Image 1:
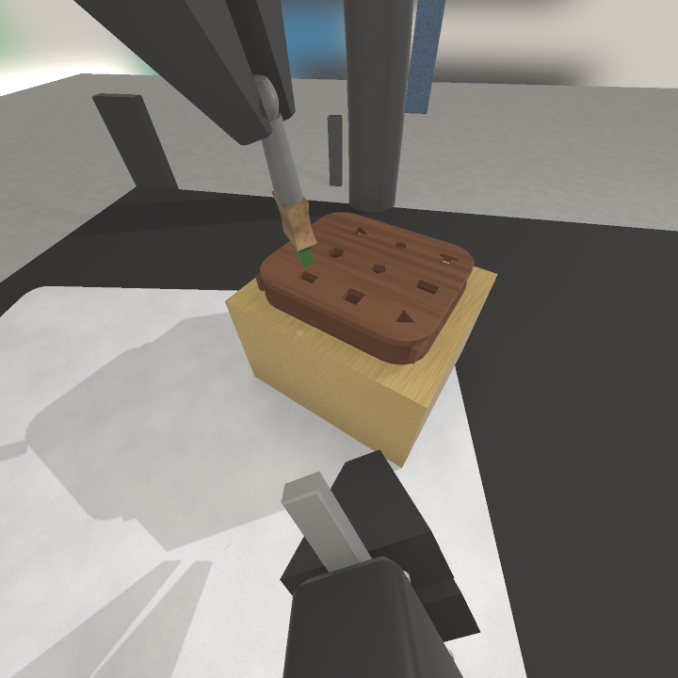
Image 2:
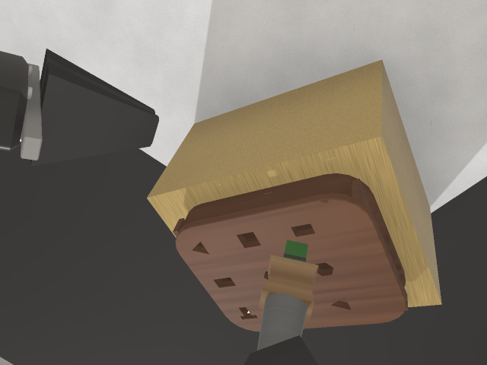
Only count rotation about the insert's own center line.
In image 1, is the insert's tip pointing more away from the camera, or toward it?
away
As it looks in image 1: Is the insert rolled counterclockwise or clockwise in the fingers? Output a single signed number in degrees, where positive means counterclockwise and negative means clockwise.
-32
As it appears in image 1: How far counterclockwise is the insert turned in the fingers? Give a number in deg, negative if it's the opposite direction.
-32
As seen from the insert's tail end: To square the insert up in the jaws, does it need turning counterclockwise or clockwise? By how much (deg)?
32° counterclockwise
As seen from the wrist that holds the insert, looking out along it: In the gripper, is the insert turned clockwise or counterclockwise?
clockwise
